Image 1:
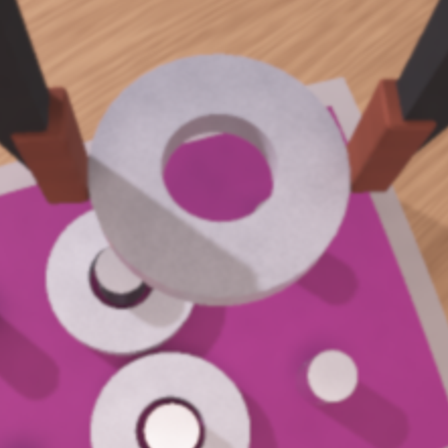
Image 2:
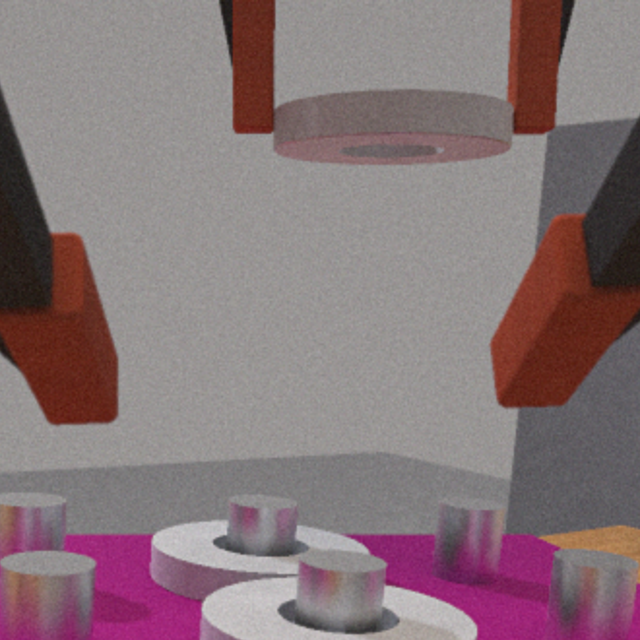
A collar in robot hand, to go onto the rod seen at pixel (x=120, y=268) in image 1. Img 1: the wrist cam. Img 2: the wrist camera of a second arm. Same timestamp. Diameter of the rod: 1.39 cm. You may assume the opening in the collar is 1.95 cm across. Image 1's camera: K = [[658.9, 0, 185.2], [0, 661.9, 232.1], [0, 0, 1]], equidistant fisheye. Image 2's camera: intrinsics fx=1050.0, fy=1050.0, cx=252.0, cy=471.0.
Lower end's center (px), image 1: (218, 182)
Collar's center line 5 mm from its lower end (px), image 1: (219, 170)
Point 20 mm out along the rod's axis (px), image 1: (117, 246)
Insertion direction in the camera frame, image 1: [-0.06, 0.31, 0.95]
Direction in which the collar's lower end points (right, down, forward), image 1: [0.00, 0.31, 0.95]
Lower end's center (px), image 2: (390, 151)
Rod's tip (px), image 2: (263, 501)
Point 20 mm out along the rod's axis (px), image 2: (270, 401)
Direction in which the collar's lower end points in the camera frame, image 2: [0.00, 0.99, 0.17]
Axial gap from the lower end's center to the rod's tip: 68 mm
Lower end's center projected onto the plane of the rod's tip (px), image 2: (361, 511)
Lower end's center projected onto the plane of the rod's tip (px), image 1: (191, 278)

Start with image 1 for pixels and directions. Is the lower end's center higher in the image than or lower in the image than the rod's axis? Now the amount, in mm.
Lower, 3 mm

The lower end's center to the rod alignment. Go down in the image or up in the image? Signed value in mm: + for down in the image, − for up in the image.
-3

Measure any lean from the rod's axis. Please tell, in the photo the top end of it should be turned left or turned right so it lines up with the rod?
right

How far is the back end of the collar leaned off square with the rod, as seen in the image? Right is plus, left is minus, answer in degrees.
-3.4°

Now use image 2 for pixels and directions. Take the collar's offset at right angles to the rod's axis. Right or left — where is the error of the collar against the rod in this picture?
Right
